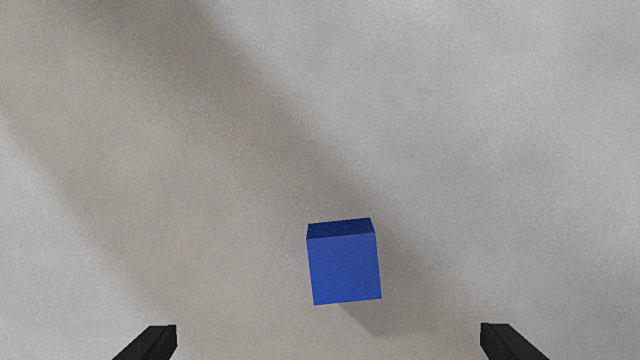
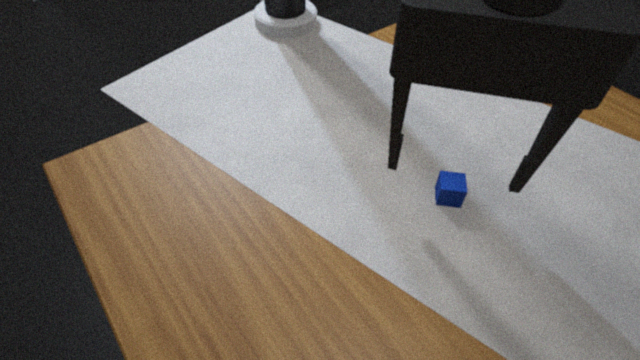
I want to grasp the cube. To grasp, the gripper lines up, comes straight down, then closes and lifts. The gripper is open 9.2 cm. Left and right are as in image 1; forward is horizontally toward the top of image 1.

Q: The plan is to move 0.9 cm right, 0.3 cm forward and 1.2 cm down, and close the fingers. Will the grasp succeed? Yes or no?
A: No

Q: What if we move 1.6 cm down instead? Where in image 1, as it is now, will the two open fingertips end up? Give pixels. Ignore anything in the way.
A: (189, 315) and (467, 313)

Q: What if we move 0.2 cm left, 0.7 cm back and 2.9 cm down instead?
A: (192, 319) and (450, 318)
